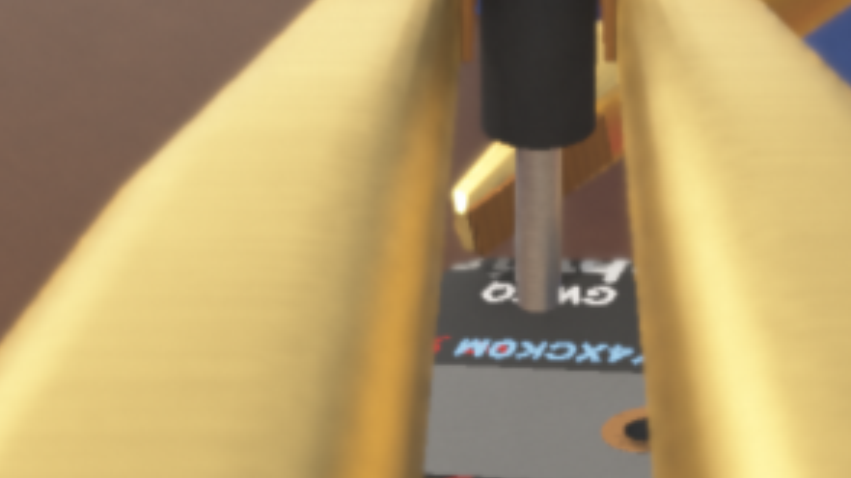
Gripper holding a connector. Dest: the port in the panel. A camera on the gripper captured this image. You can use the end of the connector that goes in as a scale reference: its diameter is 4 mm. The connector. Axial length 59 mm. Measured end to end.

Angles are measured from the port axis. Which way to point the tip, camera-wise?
Toward the camera.
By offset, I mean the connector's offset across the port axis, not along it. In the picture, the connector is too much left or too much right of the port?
Too much left
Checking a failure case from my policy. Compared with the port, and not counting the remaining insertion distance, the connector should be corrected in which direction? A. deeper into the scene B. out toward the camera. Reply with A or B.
B
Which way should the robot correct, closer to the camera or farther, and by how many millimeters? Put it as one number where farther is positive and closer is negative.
-4 mm
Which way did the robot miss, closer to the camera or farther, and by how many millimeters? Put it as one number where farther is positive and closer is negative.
+4 mm
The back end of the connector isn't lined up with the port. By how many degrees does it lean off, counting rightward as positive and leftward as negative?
+5°
